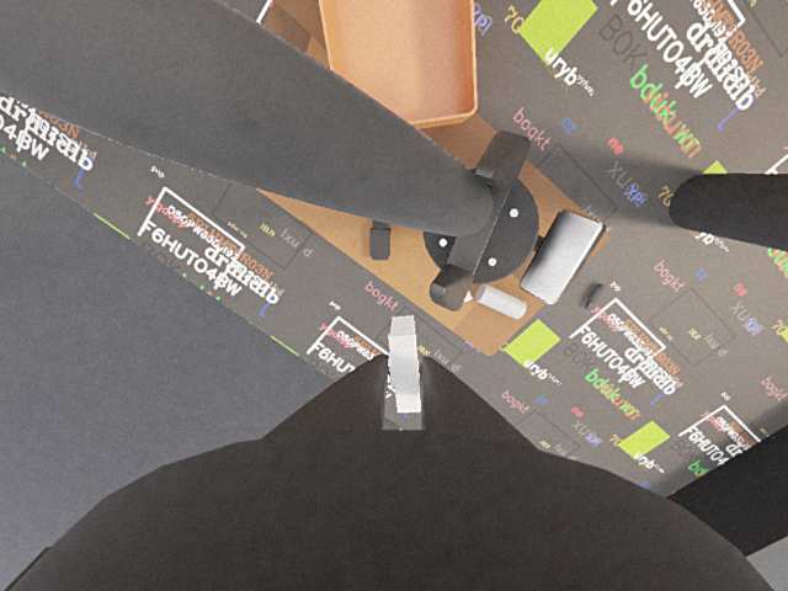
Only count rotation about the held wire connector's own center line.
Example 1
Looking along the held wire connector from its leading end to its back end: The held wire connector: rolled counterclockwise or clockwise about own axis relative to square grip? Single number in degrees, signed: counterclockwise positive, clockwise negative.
-9

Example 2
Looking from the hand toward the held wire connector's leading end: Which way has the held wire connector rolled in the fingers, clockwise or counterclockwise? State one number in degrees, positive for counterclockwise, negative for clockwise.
+9

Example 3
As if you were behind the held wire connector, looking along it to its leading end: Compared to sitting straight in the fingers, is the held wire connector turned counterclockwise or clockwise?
Counterclockwise

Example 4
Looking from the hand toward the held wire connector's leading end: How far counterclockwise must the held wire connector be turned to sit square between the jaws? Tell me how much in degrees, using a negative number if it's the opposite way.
-9
